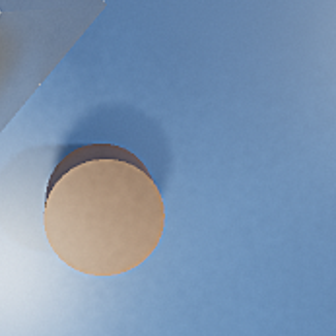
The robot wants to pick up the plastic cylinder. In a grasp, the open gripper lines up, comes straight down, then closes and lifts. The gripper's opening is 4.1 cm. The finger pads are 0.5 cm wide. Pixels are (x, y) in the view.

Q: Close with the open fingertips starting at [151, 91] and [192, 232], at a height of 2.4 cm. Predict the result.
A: The fingers miss it, and close on air.
